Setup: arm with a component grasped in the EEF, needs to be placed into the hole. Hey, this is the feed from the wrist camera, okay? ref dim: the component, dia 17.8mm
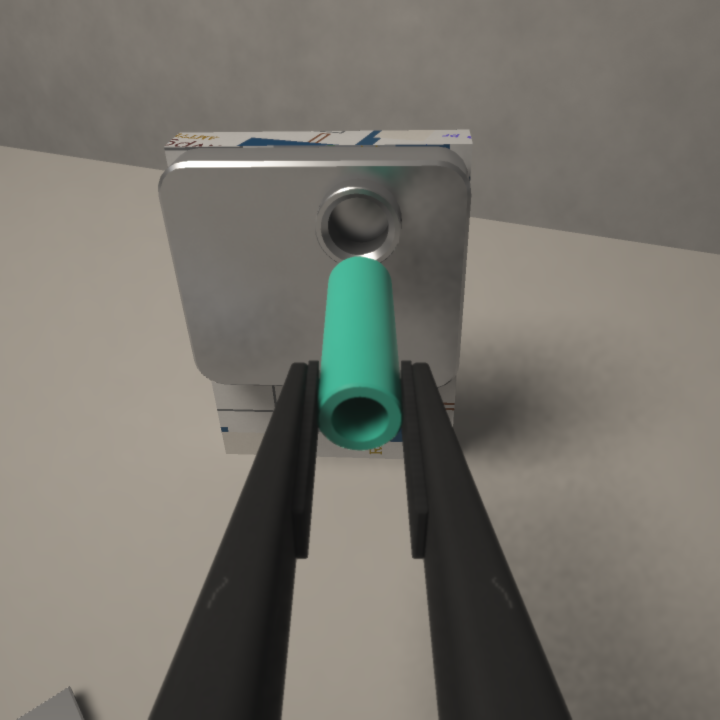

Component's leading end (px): x=360, y=285
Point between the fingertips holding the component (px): x=360, y=381
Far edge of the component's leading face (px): x=355, y=312
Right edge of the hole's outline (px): x=387, y=235
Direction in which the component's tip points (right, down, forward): [0.00, -0.56, 0.83]
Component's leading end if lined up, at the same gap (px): x=350, y=268
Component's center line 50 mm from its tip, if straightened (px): x=342, y=395
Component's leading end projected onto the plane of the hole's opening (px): x=366, y=244
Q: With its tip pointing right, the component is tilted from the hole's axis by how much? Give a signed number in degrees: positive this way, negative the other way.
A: -4
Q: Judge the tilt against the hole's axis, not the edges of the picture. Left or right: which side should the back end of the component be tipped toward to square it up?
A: Left
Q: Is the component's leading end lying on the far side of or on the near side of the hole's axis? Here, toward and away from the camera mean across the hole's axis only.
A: Far side
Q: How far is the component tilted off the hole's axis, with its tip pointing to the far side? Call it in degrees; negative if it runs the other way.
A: 1
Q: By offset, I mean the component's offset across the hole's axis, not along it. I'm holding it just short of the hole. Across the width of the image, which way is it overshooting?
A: To the right.
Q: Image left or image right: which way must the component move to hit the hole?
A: Image left
